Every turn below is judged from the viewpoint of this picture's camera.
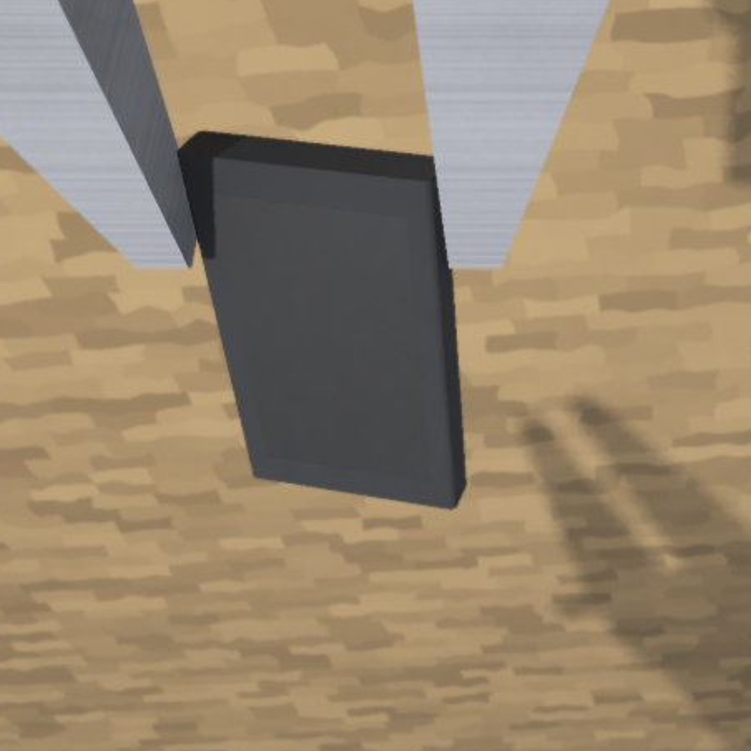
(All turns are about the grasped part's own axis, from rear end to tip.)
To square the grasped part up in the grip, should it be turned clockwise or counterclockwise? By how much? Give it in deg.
13.6° counterclockwise
